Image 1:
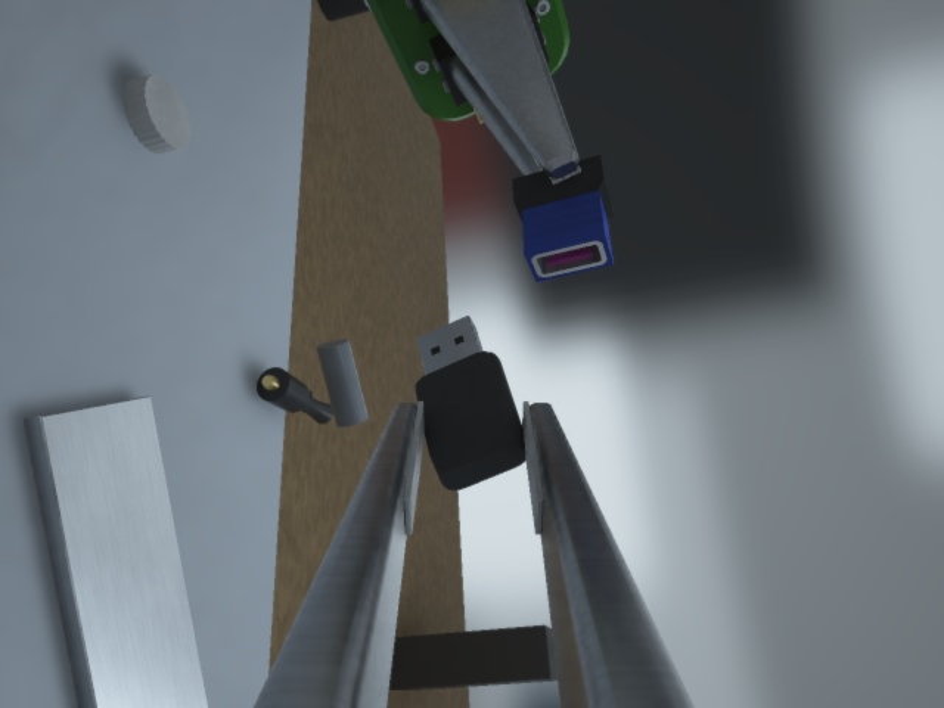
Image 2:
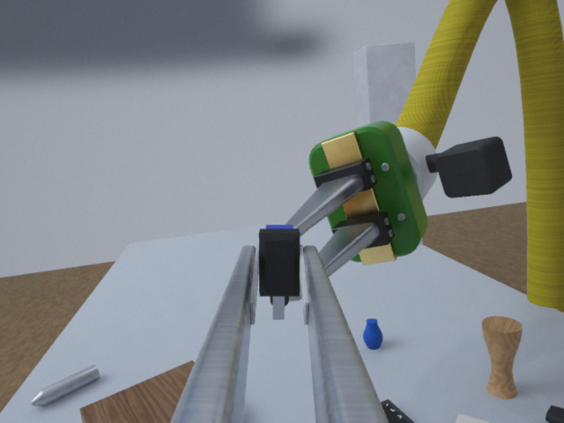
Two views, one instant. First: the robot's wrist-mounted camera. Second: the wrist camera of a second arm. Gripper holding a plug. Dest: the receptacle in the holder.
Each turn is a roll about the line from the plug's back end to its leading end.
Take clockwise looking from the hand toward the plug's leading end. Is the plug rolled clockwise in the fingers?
no
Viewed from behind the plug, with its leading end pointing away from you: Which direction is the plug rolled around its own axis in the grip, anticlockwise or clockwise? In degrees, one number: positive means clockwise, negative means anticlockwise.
-22
